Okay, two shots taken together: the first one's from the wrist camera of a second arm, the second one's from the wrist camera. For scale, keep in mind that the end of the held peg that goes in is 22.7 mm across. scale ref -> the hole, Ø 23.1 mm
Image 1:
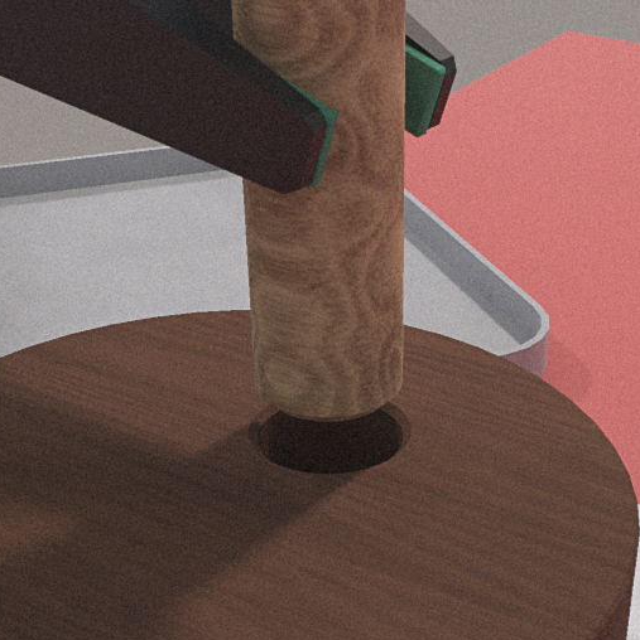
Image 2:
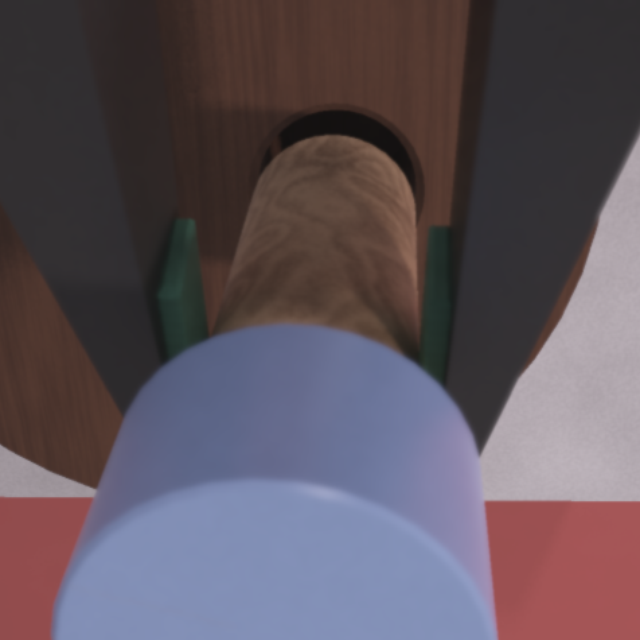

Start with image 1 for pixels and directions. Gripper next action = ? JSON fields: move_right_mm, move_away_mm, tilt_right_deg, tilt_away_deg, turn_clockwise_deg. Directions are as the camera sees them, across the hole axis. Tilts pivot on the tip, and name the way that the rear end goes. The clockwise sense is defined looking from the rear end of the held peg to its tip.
{"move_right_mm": 0.0, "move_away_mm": 0.0, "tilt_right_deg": 0, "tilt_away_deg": 0, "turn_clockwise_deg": 0}

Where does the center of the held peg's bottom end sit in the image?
(329, 390)

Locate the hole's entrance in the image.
(330, 429)

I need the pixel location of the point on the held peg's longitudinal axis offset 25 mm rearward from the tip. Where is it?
(325, 241)

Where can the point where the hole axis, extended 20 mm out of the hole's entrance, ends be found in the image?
(327, 316)

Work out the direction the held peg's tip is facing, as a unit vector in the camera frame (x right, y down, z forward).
[-0.04, 0.84, 0.54]

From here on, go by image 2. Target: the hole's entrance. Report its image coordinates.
(336, 192)

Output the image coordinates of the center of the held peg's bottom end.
(333, 211)

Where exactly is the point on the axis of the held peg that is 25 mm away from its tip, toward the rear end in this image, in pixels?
(323, 289)

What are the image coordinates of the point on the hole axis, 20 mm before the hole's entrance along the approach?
(328, 248)

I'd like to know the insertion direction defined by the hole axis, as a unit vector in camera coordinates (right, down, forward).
[0.07, -0.57, 0.82]

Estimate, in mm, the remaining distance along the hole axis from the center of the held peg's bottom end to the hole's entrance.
7.1 mm

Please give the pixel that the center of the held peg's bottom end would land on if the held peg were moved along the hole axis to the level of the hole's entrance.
(336, 193)

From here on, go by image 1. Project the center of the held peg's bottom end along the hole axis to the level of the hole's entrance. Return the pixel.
(330, 429)
